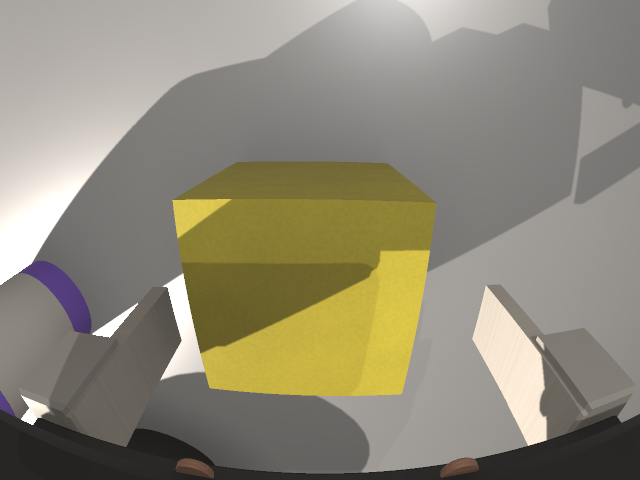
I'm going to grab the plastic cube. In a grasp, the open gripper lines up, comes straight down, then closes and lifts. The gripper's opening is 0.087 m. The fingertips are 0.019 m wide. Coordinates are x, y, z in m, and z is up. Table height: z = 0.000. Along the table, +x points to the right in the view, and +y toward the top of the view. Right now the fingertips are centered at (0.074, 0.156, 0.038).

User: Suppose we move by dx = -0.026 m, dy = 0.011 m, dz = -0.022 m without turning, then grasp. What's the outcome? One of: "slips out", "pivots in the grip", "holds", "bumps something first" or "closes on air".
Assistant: bumps something first
